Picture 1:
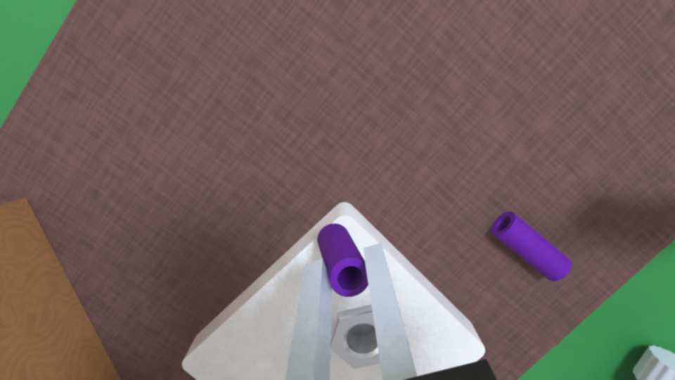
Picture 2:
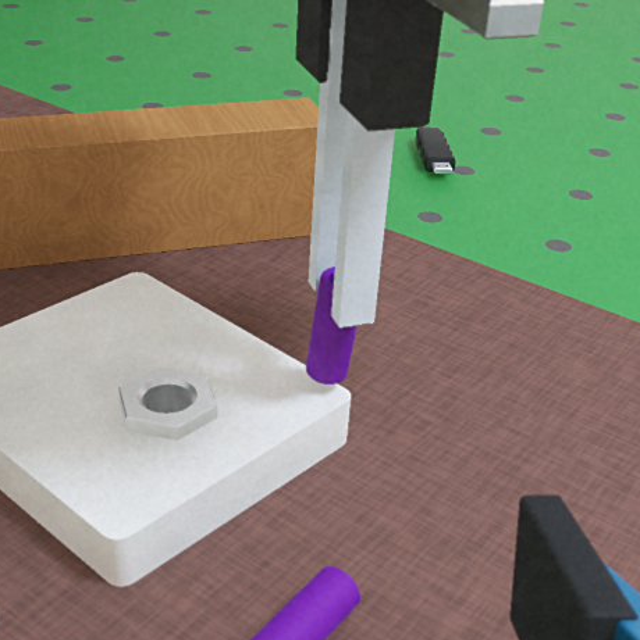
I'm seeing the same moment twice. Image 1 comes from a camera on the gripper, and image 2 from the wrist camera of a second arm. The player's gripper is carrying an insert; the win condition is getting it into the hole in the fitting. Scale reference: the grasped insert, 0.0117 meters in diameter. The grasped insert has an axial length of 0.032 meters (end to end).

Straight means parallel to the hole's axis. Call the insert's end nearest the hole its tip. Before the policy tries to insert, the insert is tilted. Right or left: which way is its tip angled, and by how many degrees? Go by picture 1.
Left, 9.1 degrees
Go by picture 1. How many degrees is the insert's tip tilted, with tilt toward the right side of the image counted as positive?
-9.1°
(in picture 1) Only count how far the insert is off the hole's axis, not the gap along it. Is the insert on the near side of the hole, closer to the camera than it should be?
Yes
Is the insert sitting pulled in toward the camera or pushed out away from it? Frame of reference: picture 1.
Pulled in toward the camera, 44 mm.
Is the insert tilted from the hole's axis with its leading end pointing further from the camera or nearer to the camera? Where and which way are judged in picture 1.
Further
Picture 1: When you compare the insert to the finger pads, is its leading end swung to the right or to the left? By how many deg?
9.5 deg left
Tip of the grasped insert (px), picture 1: (333, 239)
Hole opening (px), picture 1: (363, 341)
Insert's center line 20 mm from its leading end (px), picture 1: (343, 261)
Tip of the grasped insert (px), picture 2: (326, 369)
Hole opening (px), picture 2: (167, 395)
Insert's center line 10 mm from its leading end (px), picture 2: (331, 343)
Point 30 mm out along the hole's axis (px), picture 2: (163, 297)
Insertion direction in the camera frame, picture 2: [-0.05, 0.80, 0.60]
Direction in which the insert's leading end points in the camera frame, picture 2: [-0.12, 0.70, 0.71]
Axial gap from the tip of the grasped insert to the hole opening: 1 mm
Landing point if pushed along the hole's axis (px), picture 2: (326, 373)
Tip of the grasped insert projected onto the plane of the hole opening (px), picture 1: (333, 237)
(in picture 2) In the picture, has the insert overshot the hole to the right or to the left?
It has overshot to the right.
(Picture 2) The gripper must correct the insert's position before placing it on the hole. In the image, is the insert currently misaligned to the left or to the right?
To the right
